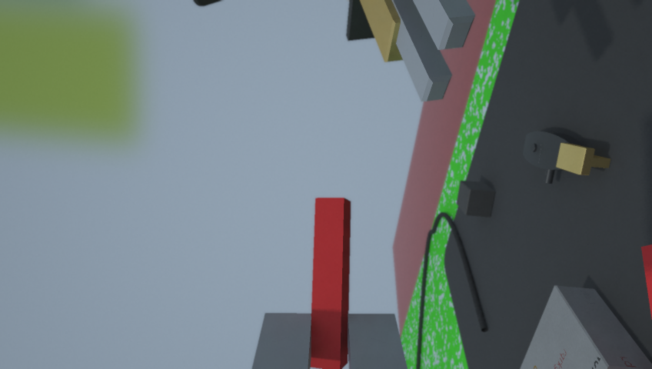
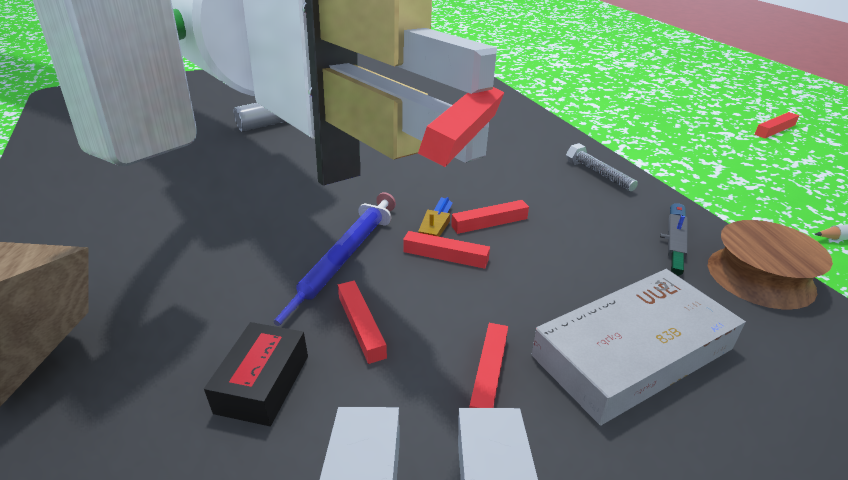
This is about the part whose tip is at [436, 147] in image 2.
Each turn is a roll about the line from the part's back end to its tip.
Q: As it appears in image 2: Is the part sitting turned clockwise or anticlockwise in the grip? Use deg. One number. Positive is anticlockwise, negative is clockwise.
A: -16.5

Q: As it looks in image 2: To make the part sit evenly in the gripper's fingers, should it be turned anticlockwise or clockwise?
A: Anticlockwise
